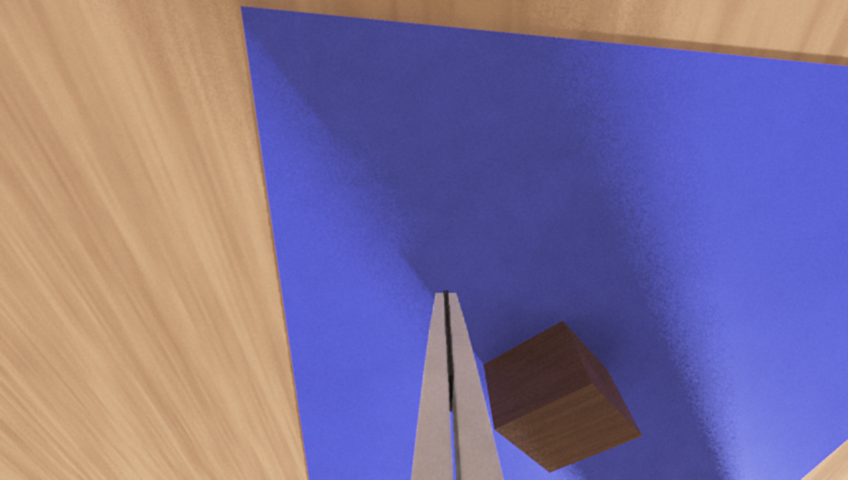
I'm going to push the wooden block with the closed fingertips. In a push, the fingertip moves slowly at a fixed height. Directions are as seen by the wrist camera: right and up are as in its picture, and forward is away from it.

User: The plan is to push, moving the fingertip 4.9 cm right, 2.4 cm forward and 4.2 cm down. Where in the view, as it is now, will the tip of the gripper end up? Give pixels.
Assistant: [565, 402]

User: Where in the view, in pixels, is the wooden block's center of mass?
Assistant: [556, 397]

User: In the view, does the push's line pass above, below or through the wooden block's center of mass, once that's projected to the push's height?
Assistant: Above it

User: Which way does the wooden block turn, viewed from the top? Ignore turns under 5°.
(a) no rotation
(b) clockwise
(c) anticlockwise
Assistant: b
